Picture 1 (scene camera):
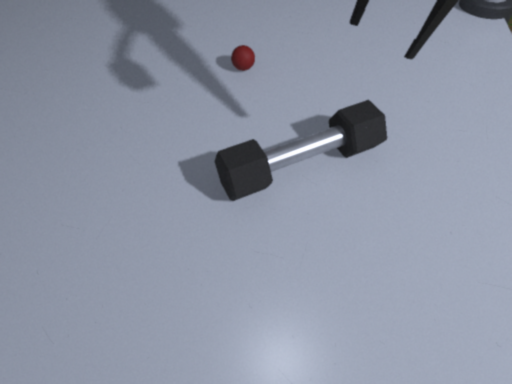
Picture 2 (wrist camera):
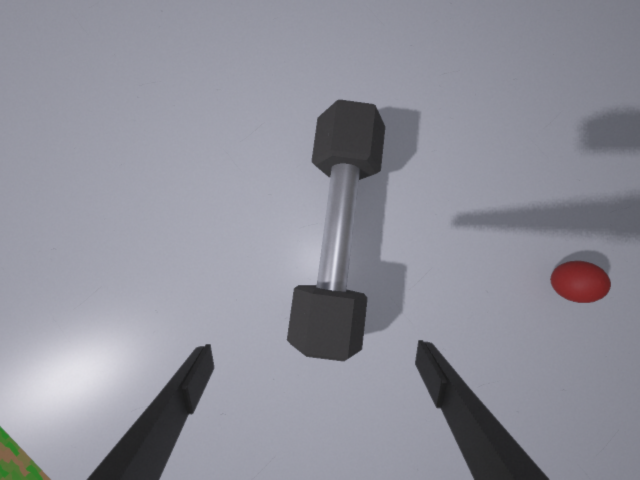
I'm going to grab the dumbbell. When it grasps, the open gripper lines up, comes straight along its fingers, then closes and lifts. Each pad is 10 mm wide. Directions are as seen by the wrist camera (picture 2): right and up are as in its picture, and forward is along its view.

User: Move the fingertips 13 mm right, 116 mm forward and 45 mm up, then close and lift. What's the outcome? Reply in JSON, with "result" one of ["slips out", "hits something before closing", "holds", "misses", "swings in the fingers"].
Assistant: {"result": "slips out"}

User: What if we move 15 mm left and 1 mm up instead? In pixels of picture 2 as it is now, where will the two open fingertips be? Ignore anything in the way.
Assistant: (166, 352) and (369, 349)

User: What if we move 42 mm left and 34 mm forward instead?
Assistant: (153, 320) and (296, 318)

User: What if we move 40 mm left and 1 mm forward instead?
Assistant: (90, 353) and (292, 349)

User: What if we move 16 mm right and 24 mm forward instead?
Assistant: (277, 329) and (433, 326)
